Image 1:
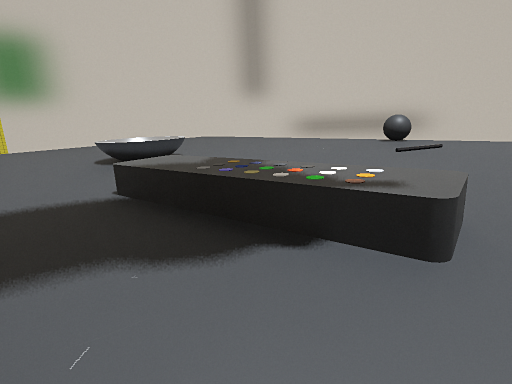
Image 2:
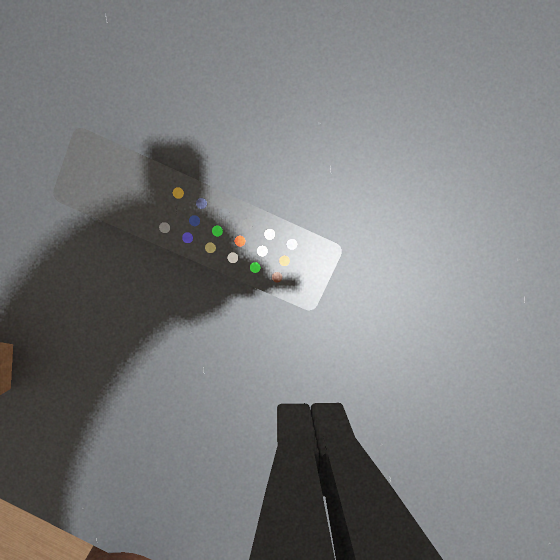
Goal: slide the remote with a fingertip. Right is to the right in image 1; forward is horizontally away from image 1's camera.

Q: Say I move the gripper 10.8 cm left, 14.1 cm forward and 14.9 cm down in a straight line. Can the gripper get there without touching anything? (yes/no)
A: no
